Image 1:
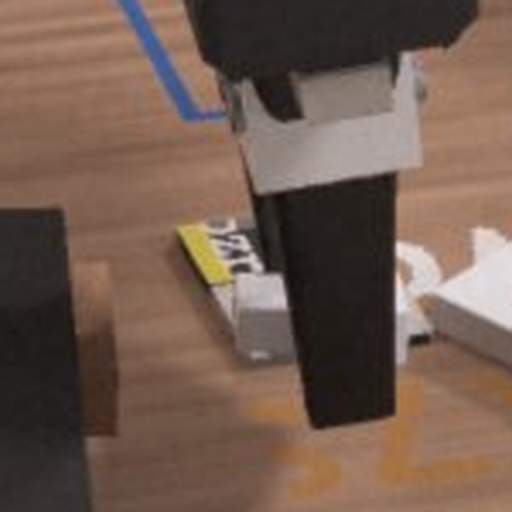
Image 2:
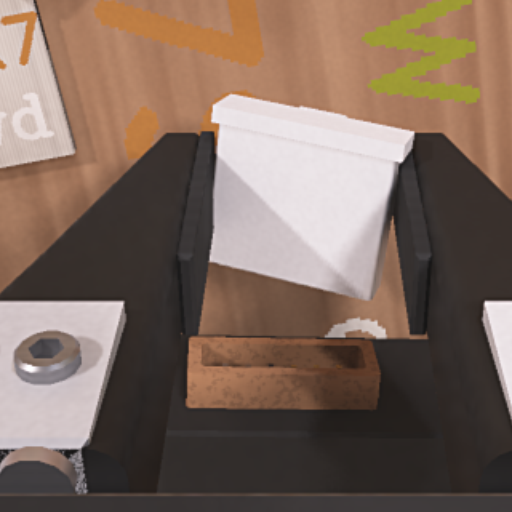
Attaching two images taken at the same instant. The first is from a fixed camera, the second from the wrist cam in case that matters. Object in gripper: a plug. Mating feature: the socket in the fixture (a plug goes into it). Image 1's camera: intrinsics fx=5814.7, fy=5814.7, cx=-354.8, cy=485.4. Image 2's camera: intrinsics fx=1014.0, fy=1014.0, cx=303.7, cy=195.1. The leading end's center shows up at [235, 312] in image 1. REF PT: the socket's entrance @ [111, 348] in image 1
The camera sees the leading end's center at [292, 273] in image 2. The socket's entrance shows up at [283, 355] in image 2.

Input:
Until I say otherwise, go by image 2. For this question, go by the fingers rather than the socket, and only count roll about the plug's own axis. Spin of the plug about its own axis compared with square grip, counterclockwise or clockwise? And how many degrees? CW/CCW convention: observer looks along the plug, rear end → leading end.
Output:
Clockwise, 16.3°
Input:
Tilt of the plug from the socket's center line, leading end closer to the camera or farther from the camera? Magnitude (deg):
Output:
Closer, 0.9°
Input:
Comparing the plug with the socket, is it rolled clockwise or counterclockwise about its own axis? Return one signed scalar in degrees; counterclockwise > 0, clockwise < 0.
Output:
-20.8
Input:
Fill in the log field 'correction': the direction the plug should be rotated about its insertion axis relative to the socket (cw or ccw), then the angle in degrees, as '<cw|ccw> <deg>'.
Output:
ccw 20.8
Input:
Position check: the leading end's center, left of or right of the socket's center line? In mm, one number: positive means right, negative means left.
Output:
0.5
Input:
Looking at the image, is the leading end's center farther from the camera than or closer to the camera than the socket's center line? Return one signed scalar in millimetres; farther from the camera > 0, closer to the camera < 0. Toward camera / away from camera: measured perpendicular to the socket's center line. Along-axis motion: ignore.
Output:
-4.9
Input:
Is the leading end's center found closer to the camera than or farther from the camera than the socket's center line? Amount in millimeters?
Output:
Closer, 4.9 mm
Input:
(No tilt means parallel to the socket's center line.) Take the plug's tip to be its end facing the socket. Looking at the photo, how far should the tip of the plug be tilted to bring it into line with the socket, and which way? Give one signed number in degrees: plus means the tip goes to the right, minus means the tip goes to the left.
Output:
3.7°
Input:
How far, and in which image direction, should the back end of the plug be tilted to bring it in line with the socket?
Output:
3.7° to the left
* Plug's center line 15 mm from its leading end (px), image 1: [362, 316]
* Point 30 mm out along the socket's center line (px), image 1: [364, 345]
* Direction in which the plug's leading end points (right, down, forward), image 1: [-1.00, -0.04, 0.07]
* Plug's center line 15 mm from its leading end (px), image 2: [308, 157]
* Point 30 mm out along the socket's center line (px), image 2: [297, 138]
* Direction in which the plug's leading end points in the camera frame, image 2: [-0.13, 0.93, 0.35]
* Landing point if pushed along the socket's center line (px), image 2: [285, 376]
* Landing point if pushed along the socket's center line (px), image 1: [113, 313]
